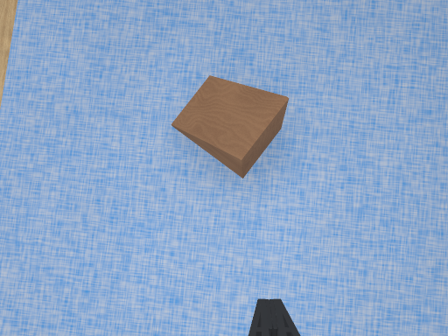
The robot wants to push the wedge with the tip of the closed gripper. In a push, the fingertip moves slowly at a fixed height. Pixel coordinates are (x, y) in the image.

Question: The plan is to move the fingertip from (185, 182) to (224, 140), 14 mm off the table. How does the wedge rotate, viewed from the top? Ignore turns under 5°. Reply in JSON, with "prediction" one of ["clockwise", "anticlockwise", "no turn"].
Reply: {"prediction": "no turn"}
